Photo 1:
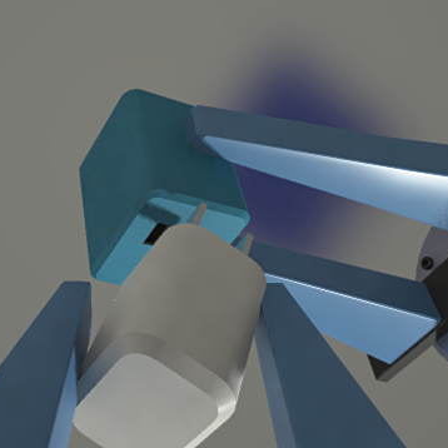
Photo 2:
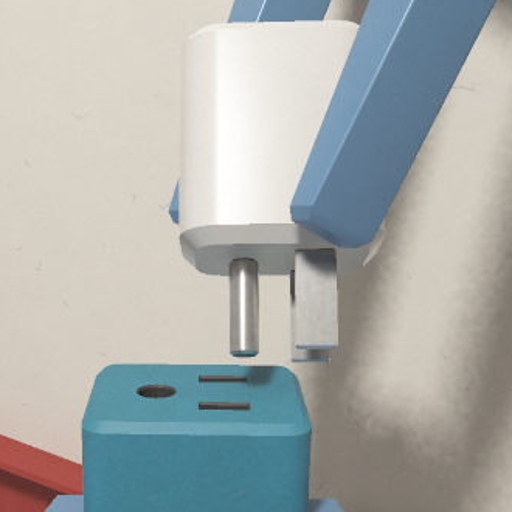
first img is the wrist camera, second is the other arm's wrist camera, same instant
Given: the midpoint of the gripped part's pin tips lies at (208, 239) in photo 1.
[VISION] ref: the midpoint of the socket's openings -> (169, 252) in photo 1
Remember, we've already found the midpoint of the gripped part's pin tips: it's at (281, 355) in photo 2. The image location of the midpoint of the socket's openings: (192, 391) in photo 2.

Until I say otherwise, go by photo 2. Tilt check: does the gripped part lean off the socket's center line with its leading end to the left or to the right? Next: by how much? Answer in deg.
right, 2°
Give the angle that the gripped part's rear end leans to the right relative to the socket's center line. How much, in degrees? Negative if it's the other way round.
-2
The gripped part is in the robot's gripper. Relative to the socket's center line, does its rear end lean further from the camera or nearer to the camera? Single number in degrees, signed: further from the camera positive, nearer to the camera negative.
28
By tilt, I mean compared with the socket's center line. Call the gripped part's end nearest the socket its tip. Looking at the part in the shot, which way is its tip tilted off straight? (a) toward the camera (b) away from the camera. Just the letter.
a
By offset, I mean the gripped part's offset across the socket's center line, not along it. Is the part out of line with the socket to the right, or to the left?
right
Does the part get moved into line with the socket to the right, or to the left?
left
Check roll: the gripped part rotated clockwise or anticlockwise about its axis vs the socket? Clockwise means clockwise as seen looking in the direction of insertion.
clockwise
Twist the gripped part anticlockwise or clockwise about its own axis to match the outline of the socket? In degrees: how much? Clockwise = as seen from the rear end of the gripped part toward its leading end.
anticlockwise, 2°
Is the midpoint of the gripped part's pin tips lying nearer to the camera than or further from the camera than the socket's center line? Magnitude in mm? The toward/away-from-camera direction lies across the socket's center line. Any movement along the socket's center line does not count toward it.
nearer, 1.2 mm
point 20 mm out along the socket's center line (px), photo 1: (182, 320)
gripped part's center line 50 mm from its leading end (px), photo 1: (145, 404)
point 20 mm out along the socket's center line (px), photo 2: (193, 272)
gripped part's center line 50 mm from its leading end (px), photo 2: (277, 64)
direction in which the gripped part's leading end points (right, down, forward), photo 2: [-0.01, 0.98, -0.18]
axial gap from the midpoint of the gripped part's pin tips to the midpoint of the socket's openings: 7.0 mm
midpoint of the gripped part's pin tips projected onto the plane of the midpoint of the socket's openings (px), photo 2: (279, 396)
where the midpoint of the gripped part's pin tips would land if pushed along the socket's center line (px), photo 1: (203, 217)
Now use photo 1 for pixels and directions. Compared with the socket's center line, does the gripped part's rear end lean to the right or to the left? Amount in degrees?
left, 22°
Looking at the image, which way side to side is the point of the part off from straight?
Right
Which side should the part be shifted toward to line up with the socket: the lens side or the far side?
the far side
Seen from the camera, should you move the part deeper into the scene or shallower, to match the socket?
Deeper
